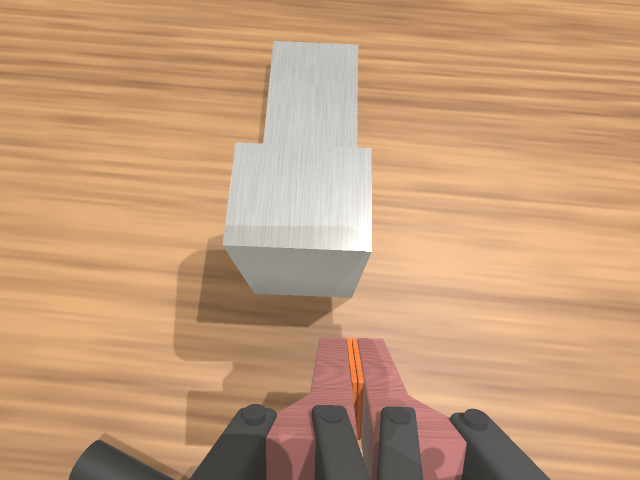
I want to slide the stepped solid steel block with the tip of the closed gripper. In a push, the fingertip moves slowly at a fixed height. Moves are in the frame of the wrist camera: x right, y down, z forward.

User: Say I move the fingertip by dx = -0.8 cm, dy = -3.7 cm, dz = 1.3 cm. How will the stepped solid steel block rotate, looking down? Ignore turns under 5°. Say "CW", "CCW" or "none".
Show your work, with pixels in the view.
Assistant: The push goes from (350, 363) to (323, 233).
In the view, it goes mostly up.
The center of mass is at (307, 185). Projected to the push's height, it's at (305, 135).
The push's line passes through the center of mass.
Pushing up, through the center of mass, slides it with almost no turn.
Answer: none

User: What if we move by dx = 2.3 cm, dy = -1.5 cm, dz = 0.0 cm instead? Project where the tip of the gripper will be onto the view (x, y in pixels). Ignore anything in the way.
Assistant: (429, 312)

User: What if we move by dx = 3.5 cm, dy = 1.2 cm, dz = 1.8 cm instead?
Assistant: (453, 383)
